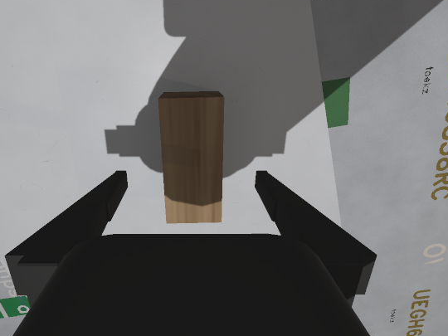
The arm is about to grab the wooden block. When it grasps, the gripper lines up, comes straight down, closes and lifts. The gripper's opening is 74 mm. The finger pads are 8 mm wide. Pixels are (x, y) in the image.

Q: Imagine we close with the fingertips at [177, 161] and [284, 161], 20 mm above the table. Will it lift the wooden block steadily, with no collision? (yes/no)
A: no
